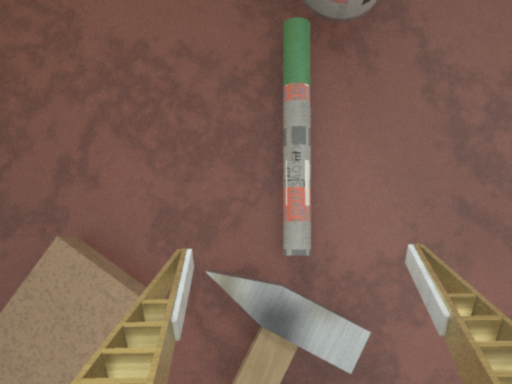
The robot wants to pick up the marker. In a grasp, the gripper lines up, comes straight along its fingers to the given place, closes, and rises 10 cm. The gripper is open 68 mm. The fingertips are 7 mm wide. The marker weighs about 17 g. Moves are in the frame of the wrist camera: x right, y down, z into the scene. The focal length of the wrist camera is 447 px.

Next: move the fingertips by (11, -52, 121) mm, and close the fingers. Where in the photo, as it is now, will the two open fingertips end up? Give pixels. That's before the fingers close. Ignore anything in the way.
(239, 139) and (355, 136)

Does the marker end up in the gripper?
Yes
